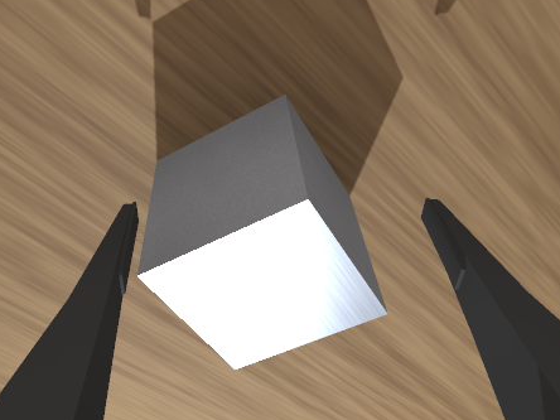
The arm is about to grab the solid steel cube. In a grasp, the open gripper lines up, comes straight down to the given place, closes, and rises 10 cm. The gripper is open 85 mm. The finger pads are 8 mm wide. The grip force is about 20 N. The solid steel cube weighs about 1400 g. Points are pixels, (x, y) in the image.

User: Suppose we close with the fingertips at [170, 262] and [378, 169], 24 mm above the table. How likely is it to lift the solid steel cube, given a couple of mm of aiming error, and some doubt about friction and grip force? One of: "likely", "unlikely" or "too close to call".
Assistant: likely
